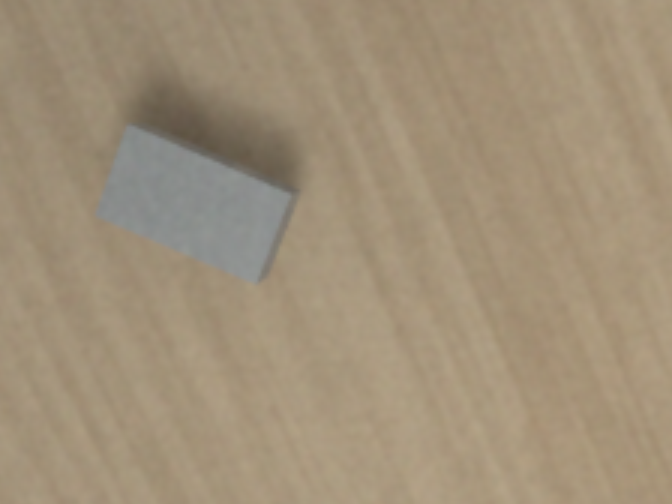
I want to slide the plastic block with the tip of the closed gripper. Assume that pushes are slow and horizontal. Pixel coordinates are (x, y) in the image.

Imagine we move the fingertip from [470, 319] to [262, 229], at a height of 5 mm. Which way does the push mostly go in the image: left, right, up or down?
left

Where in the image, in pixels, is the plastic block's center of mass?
[200, 203]

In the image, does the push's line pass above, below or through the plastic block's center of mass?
Through it

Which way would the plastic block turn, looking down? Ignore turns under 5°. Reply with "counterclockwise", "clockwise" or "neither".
neither
